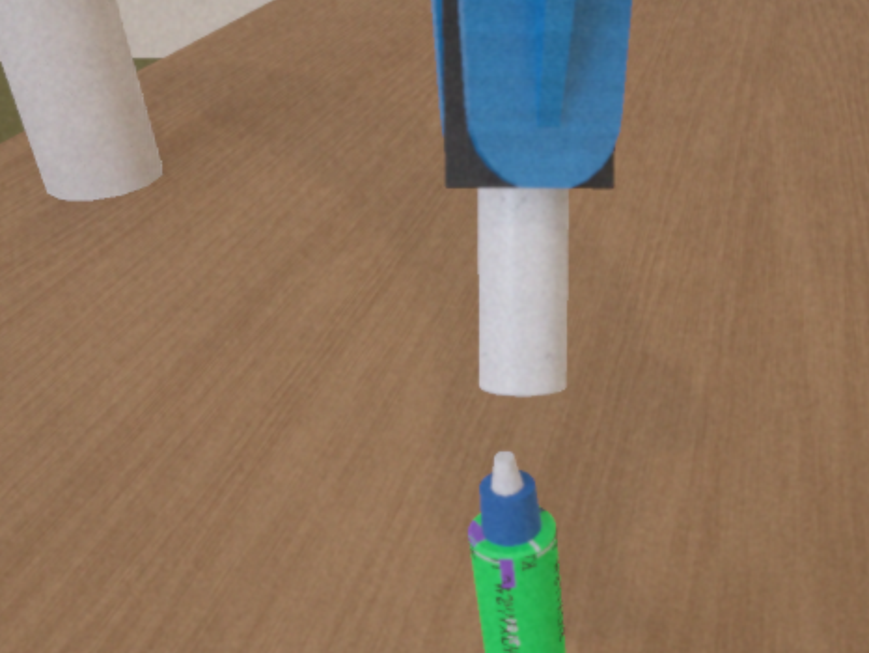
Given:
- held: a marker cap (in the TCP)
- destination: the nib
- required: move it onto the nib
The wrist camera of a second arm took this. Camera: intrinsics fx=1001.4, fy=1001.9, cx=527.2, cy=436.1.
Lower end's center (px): (523, 387)
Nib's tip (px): (504, 456)
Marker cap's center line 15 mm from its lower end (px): (523, 288)
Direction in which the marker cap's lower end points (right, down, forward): [0.00, 0.97, 0.24]
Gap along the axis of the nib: 13 mm
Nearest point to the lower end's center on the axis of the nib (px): (496, 387)
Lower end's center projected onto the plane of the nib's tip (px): (529, 457)

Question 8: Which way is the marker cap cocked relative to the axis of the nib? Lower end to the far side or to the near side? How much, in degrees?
20° to the near side

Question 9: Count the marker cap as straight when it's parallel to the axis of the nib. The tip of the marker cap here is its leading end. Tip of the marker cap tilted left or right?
Left

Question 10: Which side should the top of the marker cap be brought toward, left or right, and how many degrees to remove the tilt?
Left, 6°

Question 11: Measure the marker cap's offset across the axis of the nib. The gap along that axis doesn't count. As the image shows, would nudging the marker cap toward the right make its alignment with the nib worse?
Yes

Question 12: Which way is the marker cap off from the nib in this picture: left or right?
right

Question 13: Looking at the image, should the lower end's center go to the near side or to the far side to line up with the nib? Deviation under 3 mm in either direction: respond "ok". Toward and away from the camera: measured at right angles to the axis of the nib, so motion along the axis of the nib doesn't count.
ok
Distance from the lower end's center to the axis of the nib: 4 mm
